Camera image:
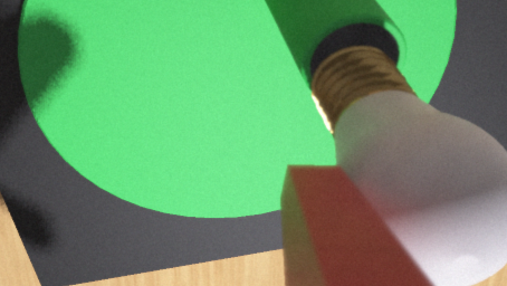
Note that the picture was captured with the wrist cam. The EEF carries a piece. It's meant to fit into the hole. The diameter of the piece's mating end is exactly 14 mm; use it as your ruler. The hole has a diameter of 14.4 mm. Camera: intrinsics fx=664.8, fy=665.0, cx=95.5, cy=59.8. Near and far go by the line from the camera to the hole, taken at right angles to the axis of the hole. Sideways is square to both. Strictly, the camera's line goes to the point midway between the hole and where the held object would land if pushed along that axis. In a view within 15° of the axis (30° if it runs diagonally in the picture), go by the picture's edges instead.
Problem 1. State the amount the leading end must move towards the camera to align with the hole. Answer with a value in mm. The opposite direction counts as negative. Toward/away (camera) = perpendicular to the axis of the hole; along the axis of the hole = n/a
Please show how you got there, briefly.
Leading end at [351, 79], hole at [354, 61]
Gap along the axis ≈ 0.1 mm
Pushed straight in, it lands at [351, 79]
Its miss has a component of 13.9 px farther from the camera
Scale that way ≈ 4.94 px/mm
Offset = 13.9 / 4.94 = 2.8 mm
Answer: 2.8

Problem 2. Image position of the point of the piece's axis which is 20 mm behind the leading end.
[397, 155]

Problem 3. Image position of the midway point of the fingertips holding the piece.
[417, 180]

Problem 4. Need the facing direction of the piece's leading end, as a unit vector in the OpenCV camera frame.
[0.01, -0.51, 0.86]

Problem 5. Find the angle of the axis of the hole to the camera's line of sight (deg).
37

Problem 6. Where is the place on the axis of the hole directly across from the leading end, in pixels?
[354, 62]

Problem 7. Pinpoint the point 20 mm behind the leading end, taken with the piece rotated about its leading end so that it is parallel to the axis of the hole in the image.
[397, 155]
